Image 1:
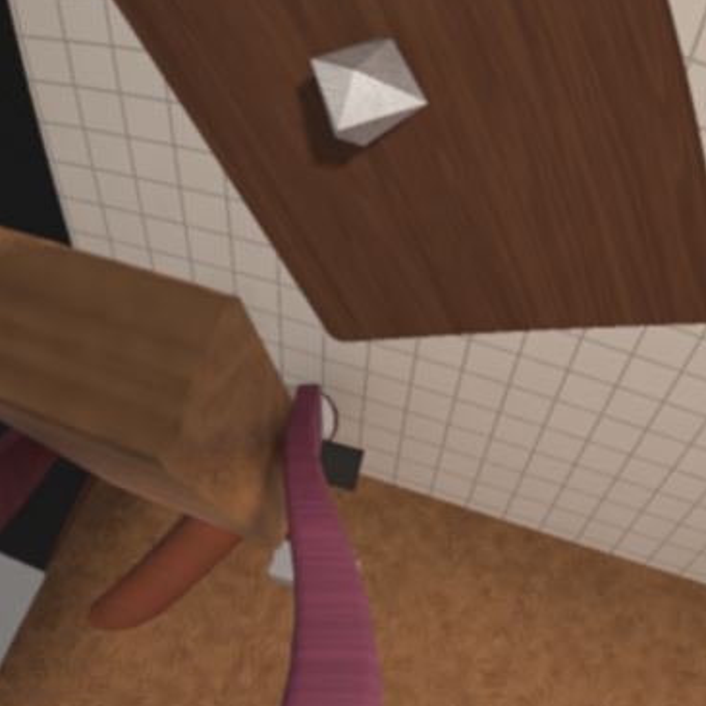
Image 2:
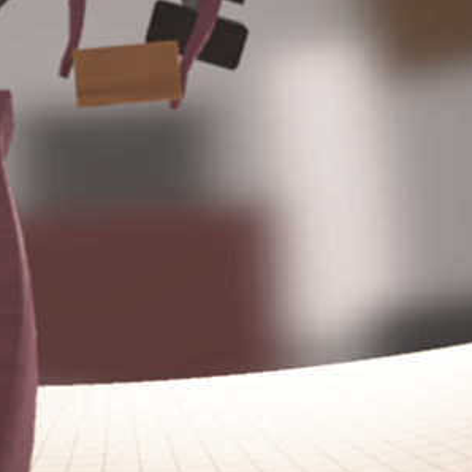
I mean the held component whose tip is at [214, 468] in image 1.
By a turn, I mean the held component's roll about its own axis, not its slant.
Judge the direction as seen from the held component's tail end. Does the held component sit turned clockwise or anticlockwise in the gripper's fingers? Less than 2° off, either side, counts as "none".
Clockwise

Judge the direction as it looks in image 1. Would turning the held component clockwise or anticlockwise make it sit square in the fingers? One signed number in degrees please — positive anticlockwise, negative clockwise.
+21

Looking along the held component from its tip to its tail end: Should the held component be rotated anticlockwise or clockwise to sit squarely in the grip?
Clockwise

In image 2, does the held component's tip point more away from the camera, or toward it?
Toward
